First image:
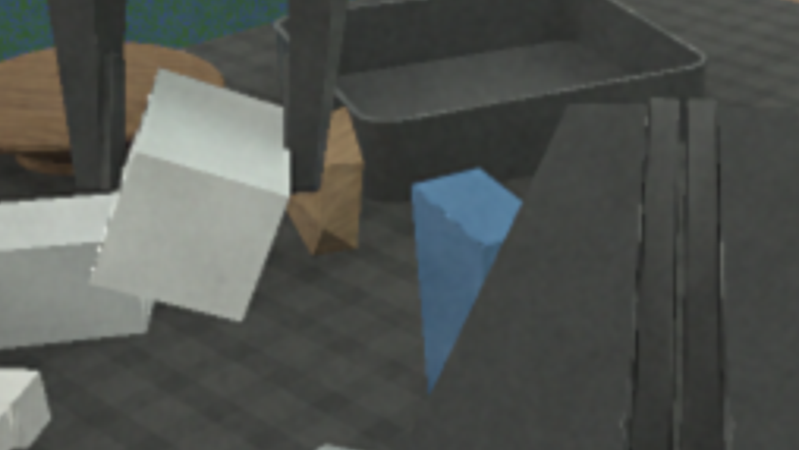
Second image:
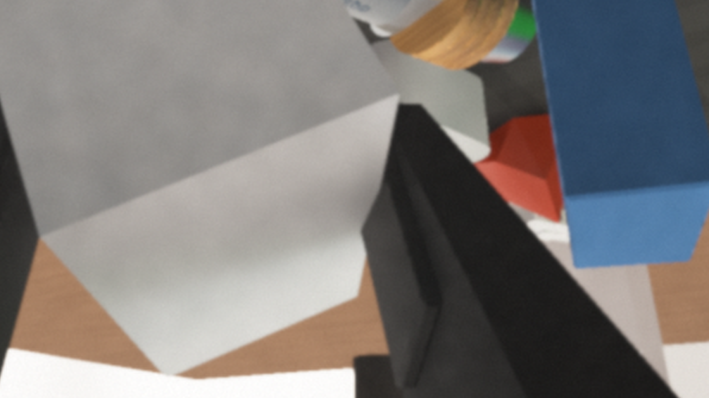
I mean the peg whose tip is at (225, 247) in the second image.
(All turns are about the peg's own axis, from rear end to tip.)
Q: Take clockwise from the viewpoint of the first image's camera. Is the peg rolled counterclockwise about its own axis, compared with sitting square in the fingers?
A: no

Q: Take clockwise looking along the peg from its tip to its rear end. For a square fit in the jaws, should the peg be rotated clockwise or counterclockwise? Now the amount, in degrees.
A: counterclockwise, 21.6°

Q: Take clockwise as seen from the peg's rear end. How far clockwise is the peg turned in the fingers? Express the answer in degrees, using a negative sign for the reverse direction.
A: -21.6

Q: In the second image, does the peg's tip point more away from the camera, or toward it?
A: away
